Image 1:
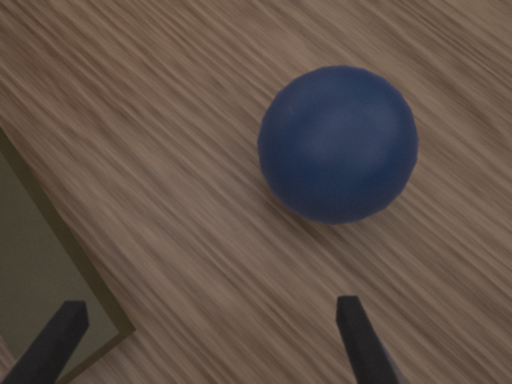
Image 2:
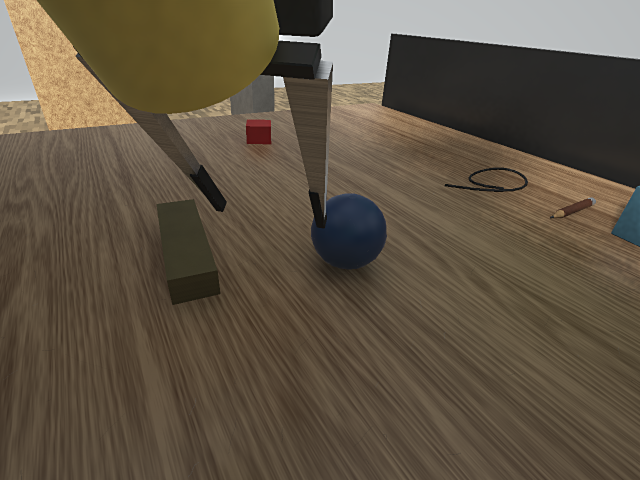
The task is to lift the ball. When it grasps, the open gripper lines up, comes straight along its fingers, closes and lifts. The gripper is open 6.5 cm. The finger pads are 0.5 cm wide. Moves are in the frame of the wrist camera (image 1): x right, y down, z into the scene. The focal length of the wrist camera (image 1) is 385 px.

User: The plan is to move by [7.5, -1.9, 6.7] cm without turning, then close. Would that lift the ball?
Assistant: No.

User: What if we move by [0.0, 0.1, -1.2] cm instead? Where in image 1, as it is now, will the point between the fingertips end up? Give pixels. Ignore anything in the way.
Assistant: [207, 331]

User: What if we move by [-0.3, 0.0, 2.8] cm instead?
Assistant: [212, 285]

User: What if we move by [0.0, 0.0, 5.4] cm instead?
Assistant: [227, 269]
